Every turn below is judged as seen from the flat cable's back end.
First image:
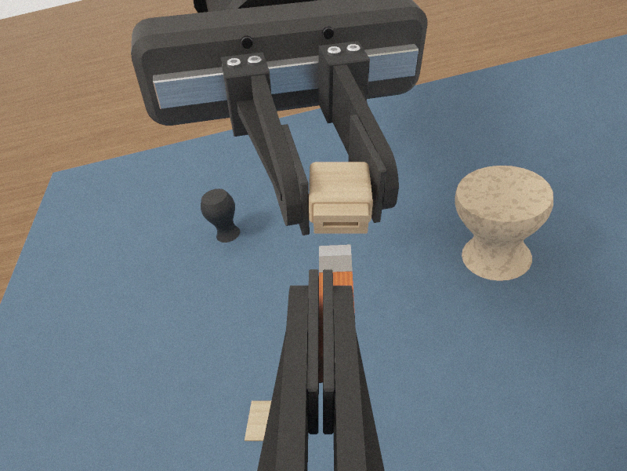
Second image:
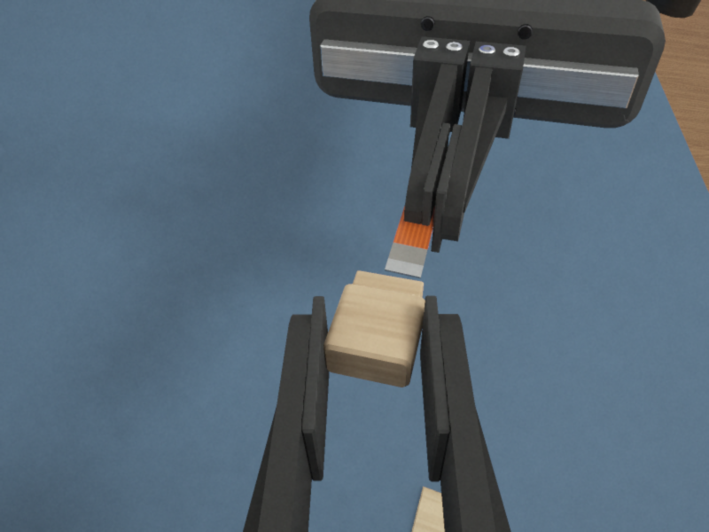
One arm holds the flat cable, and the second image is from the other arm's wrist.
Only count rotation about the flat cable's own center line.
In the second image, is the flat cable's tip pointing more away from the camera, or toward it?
toward
